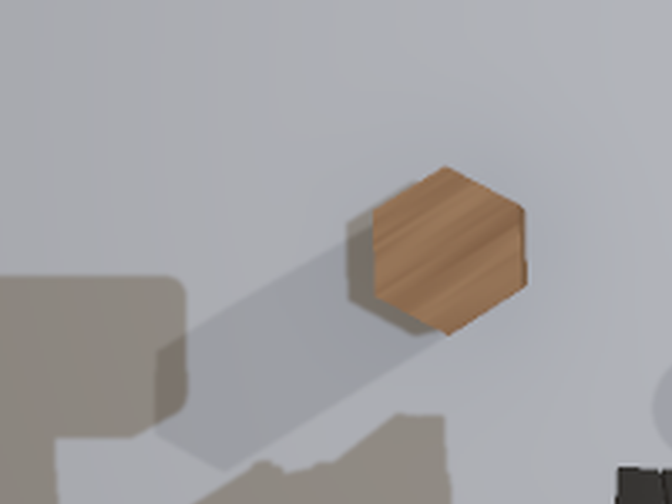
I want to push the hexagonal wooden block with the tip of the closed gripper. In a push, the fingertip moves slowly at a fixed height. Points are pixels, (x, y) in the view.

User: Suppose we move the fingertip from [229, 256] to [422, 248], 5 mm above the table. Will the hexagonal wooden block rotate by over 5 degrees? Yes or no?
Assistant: No

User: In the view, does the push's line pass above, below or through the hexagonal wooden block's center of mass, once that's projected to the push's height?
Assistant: Through it

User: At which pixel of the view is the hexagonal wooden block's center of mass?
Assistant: [454, 249]

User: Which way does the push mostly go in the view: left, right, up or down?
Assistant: right
